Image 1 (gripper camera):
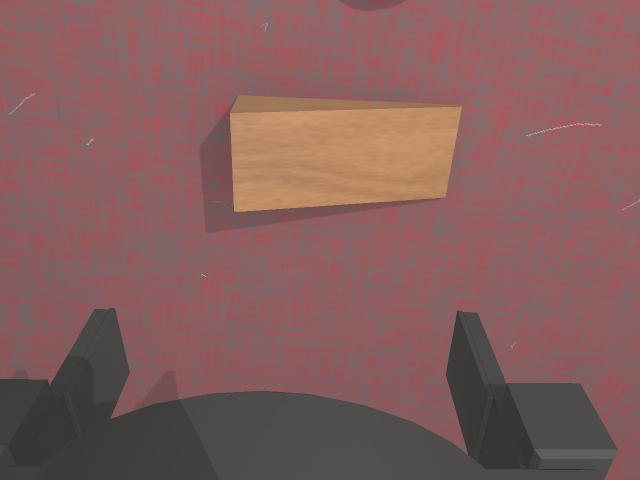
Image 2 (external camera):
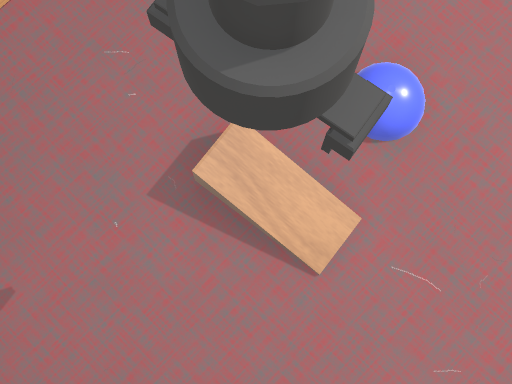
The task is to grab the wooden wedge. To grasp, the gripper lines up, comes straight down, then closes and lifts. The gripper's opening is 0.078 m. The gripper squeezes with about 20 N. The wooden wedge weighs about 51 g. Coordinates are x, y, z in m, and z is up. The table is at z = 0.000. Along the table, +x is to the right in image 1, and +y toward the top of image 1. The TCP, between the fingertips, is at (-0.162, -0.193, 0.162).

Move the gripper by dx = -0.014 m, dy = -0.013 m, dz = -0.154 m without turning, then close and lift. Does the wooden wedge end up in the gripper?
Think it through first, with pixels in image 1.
Open fingertips: (197, 154) and (353, 156)
Their height above the table: 0.008 m
Way in: a finger hits the wooden wedge at (356, 142).
Answer: No.
